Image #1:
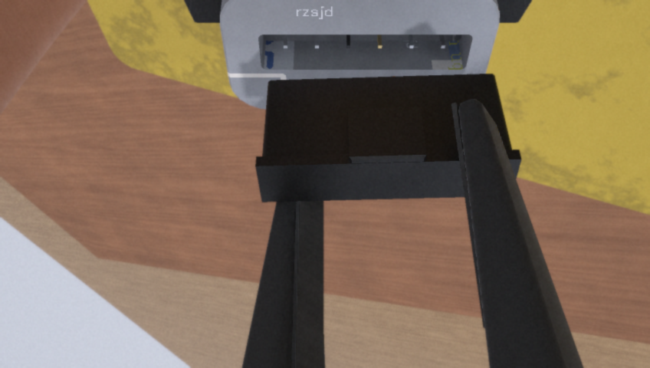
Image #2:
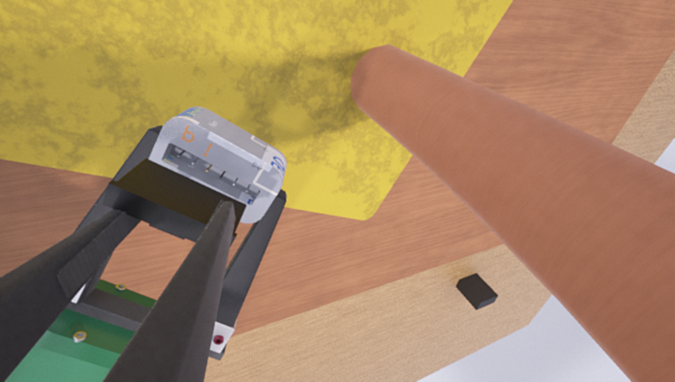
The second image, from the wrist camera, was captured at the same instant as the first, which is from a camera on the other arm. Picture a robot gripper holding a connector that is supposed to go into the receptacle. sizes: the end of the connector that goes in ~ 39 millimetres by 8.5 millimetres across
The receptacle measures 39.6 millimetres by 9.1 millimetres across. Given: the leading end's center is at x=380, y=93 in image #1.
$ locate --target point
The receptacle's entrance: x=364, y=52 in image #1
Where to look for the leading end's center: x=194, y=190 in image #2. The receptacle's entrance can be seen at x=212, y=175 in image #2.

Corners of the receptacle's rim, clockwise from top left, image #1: x=257, y=34, x=473, y=34, x=465, y=69, x=261, y=69
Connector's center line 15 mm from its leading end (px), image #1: x=385, y=157
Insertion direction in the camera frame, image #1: [0.00, -0.82, 0.57]
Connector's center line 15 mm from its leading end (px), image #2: x=178, y=212
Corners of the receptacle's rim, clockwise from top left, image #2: x=169, y=141, x=261, y=190, x=251, y=206, x=160, y=160
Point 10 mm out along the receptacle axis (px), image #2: x=204, y=186
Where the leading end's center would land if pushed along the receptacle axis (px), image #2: x=205, y=176
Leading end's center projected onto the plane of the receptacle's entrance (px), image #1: x=377, y=44
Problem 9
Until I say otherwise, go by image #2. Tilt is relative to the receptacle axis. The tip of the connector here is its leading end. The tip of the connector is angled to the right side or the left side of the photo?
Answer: It is angled to the right side.
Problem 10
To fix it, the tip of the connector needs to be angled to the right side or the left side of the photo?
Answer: It needs to be angled to the left side.
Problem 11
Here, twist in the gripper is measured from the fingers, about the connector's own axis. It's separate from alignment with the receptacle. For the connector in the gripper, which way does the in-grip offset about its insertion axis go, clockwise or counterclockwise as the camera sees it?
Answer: clockwise
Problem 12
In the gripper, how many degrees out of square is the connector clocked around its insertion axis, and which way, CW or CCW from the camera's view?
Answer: 31° CW
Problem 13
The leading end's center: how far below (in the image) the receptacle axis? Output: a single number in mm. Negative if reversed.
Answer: 0.4
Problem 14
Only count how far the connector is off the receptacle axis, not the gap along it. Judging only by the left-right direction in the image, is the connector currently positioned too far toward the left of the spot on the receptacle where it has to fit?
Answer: Yes
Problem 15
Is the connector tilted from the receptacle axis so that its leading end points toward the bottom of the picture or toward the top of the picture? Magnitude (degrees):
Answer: Up, 4°
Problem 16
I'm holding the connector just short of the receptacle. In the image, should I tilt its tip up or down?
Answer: Down
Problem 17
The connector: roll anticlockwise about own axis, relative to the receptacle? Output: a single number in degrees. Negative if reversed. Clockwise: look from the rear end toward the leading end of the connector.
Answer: 2
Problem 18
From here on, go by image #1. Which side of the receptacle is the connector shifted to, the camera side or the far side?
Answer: The camera side, 1.8 mm.
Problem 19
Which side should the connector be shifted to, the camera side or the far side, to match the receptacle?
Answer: The far side, 1.8 mm.
